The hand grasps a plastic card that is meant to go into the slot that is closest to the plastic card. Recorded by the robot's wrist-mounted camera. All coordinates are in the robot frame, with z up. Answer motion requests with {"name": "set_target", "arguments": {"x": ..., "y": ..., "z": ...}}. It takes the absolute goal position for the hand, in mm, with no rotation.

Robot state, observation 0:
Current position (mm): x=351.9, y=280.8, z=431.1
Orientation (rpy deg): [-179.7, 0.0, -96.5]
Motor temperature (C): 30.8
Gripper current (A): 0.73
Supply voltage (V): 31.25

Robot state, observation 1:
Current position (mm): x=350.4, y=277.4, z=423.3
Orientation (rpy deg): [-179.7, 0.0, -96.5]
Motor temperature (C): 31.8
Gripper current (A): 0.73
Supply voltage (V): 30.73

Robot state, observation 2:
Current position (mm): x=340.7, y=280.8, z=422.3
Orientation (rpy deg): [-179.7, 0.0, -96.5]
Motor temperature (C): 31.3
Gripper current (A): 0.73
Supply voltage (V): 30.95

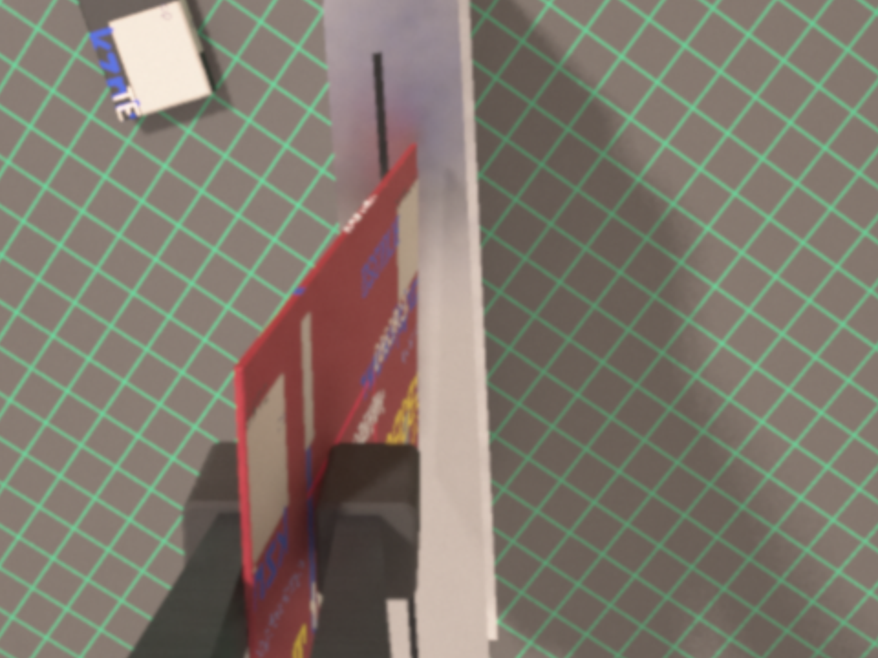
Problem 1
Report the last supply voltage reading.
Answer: 30.95 V
